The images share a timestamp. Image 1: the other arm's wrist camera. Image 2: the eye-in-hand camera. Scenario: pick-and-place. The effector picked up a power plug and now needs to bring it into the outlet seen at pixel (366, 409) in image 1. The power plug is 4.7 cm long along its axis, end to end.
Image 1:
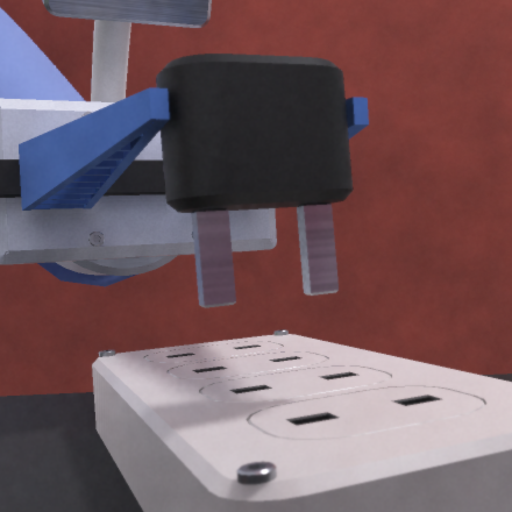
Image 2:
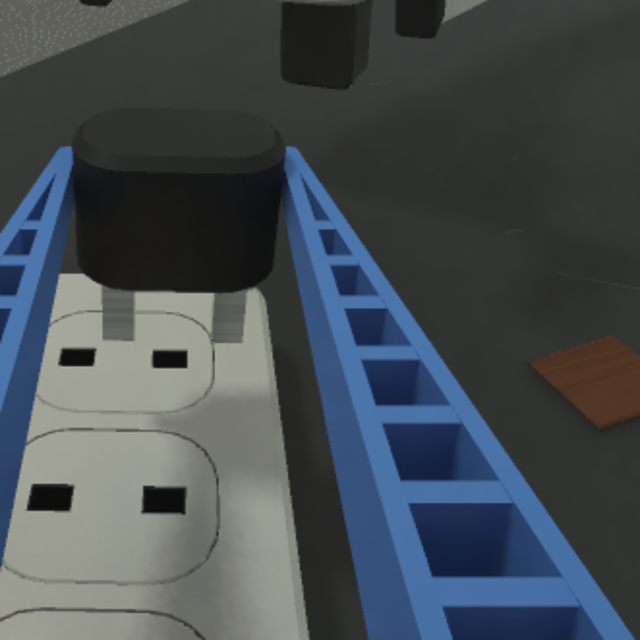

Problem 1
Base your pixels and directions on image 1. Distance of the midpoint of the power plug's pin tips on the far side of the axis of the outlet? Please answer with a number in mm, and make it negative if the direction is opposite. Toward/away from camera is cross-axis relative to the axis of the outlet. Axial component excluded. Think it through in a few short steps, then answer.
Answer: Image 1: tip at (271, 299), outlet at (366, 409)
Image 2: tip at (172, 337), outlet at (123, 357)
Let g be the gap along the axis, d the offset away from image 1's camera, and s the offset to the right in image 1
s ≈ -17.1 mm
In image 1 it looks 23.1 mm out along the axis: 0.98 g + 0.21 d + 0.01 s = 23.1
In image 2 it looks 3.7 mm out along the axis: 0.73 g - 0.61 d + 0.31 s = 3.7
Solving: g = 21.4 mm, d = 10.9 mm
Final answer: 10.9

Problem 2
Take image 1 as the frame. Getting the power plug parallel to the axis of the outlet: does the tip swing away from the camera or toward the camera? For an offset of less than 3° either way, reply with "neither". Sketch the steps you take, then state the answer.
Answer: Tip at (271, 299)
30 mm back along its center line: (258, 152)
If it were straight, that would be at (261, 152)
The difference has a component of 0.1 px toward the camera
At about 0.71 px/mm, that's 0.1 / 0.71 = 0.1 mm
Its back end leans asin(0.1 / 30) = 0° that way
Final answer: neither

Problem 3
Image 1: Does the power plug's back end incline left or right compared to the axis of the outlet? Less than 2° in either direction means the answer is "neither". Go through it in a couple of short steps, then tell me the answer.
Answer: Tip at (271, 299)
30 mm back along its center line: (258, 152)
If it were straight, that would be at (261, 152)
The difference has a component of 2.5 px left
At about 4.99 px/mm, that's 2.5 / 4.99 = 0.5 mm
Its back end leans asin(0.5 / 30) = 1° that way, so its tip points right
Final answer: neither

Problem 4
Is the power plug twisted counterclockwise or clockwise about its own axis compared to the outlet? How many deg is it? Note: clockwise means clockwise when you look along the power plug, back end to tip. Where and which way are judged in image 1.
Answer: counterclockwise, 1°

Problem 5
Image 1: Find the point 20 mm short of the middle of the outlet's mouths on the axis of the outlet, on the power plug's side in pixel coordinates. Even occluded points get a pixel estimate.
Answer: (359, 304)

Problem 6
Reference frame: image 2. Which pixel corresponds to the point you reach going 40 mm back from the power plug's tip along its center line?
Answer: (178, 167)

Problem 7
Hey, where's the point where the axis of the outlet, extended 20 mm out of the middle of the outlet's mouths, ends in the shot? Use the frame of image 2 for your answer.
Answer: (121, 291)

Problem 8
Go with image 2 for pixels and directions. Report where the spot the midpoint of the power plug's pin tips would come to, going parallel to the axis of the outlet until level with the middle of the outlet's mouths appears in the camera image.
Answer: (172, 411)

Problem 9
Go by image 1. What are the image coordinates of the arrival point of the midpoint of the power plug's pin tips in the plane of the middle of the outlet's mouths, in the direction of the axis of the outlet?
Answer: (278, 405)

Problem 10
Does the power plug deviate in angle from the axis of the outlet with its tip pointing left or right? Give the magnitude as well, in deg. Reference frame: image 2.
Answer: left, 1°

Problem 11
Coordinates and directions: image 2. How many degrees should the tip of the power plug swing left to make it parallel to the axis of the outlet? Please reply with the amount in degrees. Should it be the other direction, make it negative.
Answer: -1
